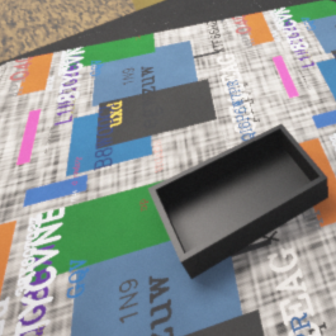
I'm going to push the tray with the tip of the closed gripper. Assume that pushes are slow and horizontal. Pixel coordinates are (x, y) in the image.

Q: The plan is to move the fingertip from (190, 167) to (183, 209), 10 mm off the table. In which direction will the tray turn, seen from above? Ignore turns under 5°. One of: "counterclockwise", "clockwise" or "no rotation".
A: counterclockwise
